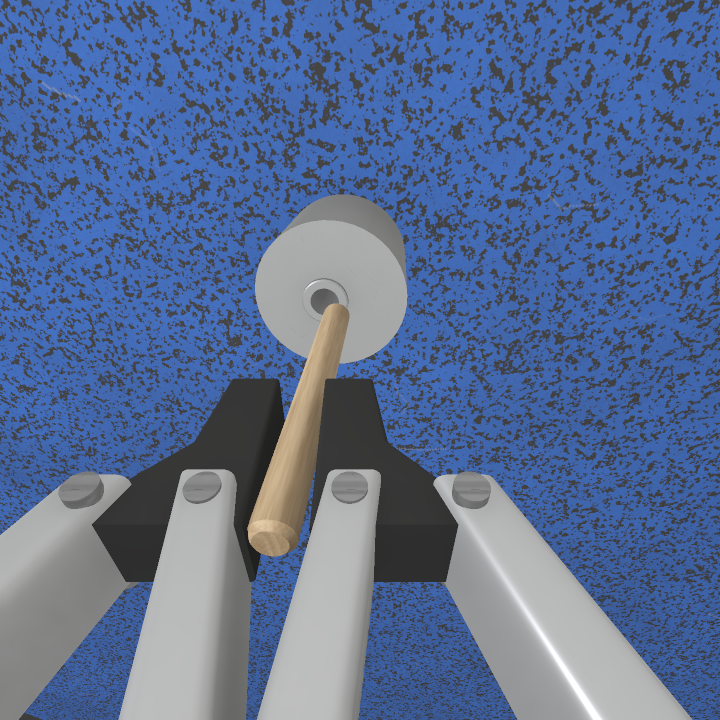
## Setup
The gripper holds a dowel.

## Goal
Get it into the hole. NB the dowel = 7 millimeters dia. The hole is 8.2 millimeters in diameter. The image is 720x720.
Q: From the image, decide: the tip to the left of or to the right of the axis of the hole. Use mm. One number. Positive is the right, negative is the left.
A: +4.3
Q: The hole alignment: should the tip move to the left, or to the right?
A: Left
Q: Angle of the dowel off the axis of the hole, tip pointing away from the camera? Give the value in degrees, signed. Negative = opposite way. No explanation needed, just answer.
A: 0
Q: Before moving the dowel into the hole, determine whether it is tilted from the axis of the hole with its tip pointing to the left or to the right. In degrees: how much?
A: 0 degrees
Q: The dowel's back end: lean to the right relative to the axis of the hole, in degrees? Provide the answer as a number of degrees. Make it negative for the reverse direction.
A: 0
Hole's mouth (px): [324, 302]
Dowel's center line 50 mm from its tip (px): [301, 437]
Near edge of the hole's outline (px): [328, 289]
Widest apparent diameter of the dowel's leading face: 19 px
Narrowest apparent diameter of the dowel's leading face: 17 px
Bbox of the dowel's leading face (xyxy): [328, 305, 346, 322]
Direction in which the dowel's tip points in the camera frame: [0.08, -0.51, 0.86]
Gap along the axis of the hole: 7.3 mm
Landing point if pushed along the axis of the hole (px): [340, 303]
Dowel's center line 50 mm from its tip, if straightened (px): [301, 437]
